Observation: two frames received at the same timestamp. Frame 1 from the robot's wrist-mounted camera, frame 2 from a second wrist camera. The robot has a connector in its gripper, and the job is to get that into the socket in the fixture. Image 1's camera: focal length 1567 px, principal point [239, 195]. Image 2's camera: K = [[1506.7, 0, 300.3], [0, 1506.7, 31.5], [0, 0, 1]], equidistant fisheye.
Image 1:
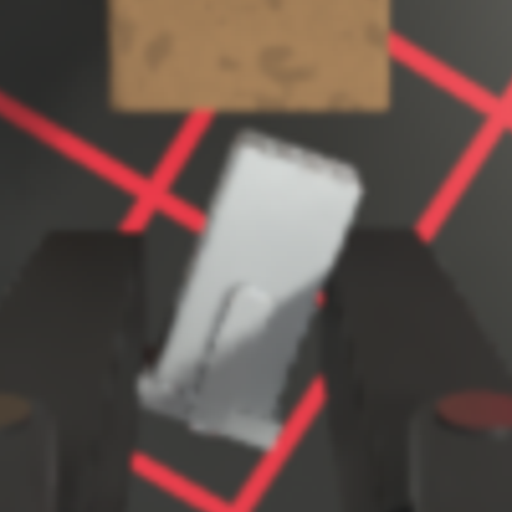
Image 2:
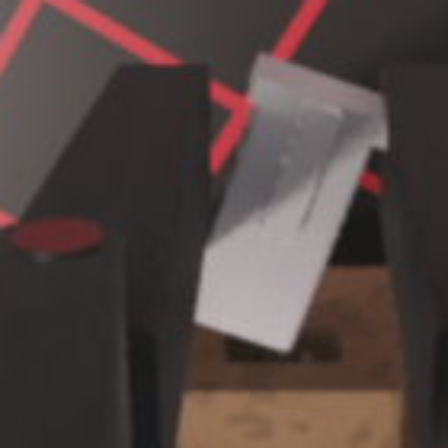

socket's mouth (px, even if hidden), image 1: [248, 92]
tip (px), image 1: [300, 157]
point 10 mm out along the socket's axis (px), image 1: [248, 227]
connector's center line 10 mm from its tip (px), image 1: [250, 285]
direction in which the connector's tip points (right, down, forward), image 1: [0.35, -0.91, -0.22]
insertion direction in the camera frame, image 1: [0.00, -0.98, -0.22]
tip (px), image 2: [235, 318]
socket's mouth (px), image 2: [282, 344]
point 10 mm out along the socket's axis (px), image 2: [282, 231]
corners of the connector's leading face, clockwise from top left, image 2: [183, 283], [290, 319], [290, 354], [178, 317]
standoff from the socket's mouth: 4 mm
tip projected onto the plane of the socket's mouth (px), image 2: [236, 364]
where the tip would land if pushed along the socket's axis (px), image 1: [300, 99]

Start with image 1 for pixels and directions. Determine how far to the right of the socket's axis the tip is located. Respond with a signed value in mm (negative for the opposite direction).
4

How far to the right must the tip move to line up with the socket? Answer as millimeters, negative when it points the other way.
-4

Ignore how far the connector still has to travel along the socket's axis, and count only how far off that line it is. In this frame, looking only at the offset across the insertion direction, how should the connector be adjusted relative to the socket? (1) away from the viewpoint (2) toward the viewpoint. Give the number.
1

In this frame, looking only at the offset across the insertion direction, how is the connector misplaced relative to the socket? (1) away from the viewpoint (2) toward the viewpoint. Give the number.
2

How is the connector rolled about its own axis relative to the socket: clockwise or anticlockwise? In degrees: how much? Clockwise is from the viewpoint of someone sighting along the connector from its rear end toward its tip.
0 degrees

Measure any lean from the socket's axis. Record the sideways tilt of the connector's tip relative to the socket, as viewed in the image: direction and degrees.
Right, 20°

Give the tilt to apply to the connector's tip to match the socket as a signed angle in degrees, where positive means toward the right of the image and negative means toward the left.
-20°

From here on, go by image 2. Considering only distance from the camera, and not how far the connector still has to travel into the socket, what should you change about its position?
Move it farther from the camera

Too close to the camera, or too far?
Too close.
